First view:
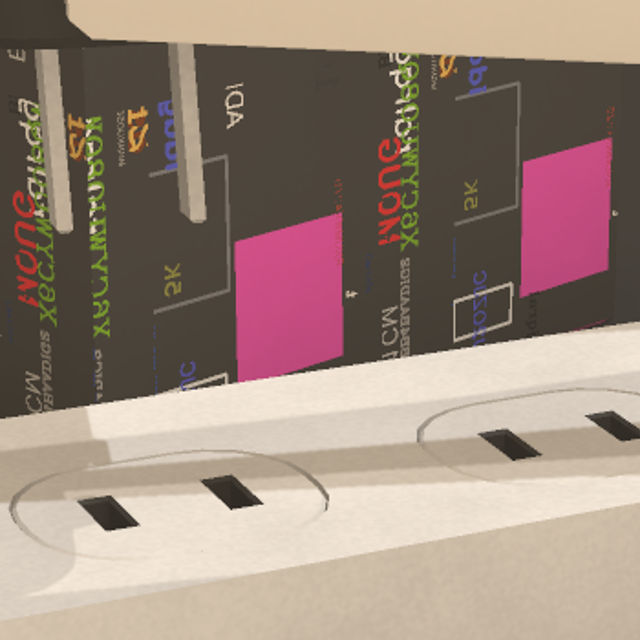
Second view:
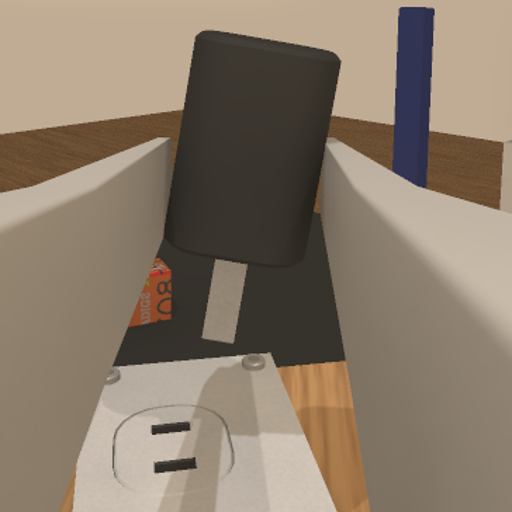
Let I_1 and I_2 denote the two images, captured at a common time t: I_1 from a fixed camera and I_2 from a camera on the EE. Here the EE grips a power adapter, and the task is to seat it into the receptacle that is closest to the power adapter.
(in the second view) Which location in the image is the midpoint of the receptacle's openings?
(172, 445)
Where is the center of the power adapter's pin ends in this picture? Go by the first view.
(128, 223)
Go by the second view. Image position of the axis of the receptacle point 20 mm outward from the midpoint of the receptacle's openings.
(172, 355)
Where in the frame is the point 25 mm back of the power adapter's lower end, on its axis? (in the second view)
(240, 210)
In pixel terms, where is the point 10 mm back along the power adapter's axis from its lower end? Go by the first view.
(119, 120)
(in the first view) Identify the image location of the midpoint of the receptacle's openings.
(170, 502)
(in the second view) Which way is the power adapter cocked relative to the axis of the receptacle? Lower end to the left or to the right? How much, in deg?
Left, 9 degrees
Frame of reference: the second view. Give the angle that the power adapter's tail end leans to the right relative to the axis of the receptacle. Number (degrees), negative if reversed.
+9
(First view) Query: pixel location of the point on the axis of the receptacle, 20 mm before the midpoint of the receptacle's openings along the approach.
(164, 308)
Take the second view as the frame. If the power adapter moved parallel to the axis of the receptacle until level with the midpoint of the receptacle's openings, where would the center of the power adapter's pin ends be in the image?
(219, 441)
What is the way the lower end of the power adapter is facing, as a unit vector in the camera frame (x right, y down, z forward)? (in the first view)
[0.03, 0.96, 0.27]
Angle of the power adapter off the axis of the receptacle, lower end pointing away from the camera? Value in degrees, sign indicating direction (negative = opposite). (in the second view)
0
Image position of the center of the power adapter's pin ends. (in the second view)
(220, 326)
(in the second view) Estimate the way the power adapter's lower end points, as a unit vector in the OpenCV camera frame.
[-0.17, 0.98, 0.11]
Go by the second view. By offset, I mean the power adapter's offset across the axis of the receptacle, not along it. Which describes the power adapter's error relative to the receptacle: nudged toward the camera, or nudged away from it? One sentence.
It's nudged away from the camera.
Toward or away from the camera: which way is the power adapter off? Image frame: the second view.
Away from the camera
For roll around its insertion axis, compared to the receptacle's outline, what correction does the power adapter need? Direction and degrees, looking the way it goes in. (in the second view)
Counterclockwise 12°
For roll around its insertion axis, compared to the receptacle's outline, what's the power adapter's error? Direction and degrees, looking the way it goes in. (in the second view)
Clockwise 12°
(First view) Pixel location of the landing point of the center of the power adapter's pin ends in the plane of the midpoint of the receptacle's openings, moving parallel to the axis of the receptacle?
(136, 467)
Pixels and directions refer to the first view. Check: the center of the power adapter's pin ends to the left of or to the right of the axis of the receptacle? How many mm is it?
Left, 3.2 mm
